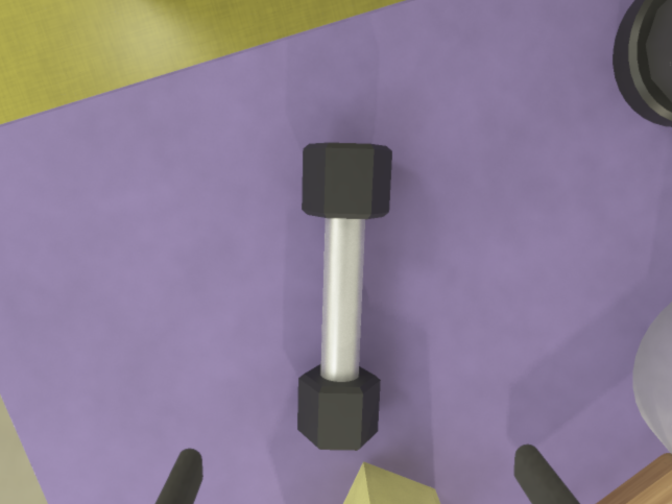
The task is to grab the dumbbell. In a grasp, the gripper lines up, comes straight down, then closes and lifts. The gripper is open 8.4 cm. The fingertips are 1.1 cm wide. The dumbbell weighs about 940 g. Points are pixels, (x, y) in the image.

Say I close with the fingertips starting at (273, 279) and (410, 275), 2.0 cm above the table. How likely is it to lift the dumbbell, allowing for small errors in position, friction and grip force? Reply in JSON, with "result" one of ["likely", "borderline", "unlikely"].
{"result": "borderline"}
